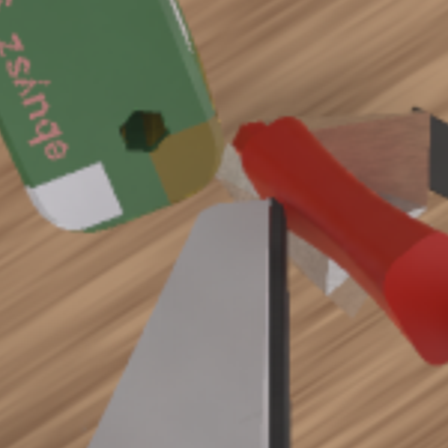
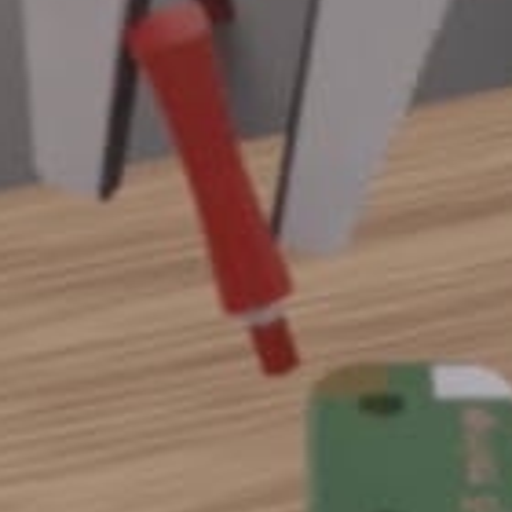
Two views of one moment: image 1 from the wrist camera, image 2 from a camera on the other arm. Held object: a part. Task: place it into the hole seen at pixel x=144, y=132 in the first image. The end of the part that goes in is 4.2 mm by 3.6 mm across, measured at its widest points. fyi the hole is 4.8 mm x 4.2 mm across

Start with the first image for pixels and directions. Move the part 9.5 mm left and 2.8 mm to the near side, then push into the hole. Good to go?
No. Tilt the part's rear end 16.3° left and 2.1° to the far side, pivoting on its tip. Roll it 9.4° clockwise, as seen from its rear end. Then make that move, and slide it straight in.
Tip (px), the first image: (250, 139)
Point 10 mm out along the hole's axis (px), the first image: (153, 185)
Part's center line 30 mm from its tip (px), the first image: (410, 276)
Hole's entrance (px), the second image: (382, 403)
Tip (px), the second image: (281, 367)
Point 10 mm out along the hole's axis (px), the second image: (383, 302)
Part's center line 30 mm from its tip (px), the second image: (181, 70)
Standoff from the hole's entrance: 1.6 mm
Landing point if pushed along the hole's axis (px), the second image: (281, 382)
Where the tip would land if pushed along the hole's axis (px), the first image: (248, 131)
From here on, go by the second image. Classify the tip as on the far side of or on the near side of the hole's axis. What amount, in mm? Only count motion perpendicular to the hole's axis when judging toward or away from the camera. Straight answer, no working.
Far side, 3.9 mm
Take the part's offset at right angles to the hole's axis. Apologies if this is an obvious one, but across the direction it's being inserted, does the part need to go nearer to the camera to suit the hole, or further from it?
nearer
